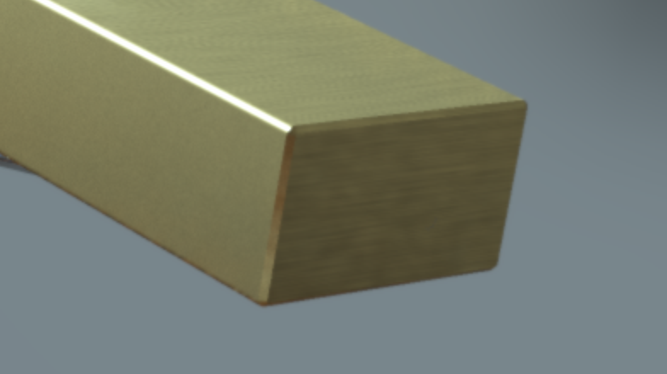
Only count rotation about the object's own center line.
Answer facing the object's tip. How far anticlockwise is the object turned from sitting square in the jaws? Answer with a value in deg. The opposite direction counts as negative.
+23
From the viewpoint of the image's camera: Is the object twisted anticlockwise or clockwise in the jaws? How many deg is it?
anticlockwise, 23 degrees
